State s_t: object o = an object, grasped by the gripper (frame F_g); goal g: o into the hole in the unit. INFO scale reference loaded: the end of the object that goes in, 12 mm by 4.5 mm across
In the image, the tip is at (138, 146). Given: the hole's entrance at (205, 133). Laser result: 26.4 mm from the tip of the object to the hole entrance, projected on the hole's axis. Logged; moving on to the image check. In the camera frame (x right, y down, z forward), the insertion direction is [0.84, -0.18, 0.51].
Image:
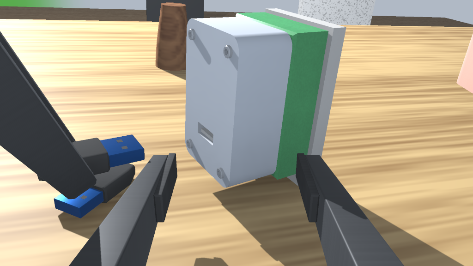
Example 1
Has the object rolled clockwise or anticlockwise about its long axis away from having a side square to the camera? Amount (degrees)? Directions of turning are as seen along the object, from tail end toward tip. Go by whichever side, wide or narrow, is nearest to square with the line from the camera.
30° clockwise
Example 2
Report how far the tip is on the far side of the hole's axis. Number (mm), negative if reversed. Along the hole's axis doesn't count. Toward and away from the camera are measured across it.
-0.1
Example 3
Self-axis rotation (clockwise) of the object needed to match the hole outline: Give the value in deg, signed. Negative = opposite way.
0
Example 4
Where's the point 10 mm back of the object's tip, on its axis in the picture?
(109, 152)
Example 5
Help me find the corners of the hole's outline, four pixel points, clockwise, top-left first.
(198, 121), (213, 134), (212, 145), (197, 132)
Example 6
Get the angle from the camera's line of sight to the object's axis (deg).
74
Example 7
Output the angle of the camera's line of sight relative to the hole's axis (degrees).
64
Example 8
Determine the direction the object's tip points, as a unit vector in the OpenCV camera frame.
[0.84, -0.18, 0.51]
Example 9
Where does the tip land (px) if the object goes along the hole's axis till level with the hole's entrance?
(205, 132)
